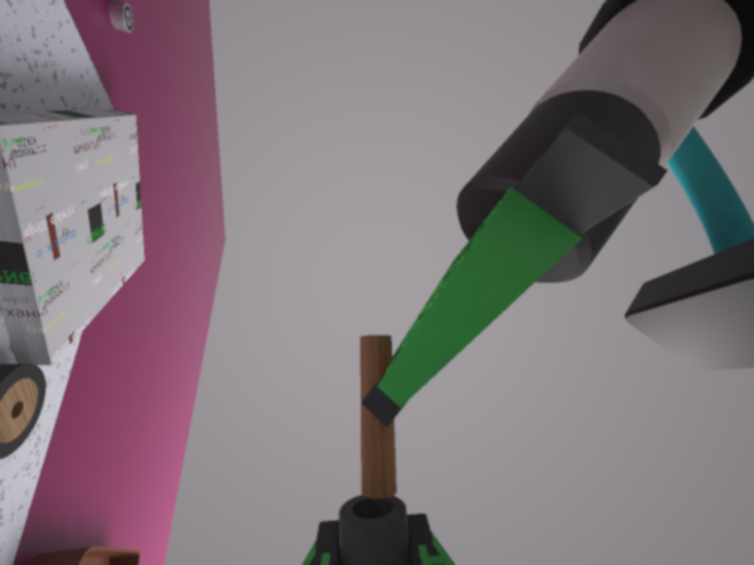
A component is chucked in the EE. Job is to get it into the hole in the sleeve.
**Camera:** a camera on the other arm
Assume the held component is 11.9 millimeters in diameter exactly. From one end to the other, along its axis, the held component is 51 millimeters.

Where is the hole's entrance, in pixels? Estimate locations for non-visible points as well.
(372, 507)
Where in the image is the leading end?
(379, 491)
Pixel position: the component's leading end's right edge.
(396, 491)
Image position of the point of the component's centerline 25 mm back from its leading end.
(377, 410)
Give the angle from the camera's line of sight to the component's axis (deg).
71.9
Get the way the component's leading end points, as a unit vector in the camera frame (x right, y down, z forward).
[0.02, 0.96, -0.26]
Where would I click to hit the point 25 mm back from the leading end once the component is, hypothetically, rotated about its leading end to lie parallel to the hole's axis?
(375, 411)
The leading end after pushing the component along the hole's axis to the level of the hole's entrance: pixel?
(379, 501)
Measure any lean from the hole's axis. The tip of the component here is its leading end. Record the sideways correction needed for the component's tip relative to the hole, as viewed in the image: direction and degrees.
Right, 1.9°
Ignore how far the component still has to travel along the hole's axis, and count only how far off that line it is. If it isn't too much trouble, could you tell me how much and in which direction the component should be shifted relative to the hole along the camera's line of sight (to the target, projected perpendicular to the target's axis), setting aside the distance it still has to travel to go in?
3.7 mm toward the camera
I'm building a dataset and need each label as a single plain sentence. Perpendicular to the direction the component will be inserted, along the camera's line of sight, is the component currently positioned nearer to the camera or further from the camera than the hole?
It is positioned further from the camera.
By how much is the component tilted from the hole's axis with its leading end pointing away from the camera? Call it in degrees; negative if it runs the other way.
-4.0
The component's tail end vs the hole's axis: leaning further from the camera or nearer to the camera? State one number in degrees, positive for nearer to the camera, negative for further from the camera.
-4.0
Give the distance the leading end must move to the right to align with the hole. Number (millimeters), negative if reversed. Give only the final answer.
-2.3
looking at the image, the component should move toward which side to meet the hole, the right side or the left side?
the left side
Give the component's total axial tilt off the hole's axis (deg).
4.4
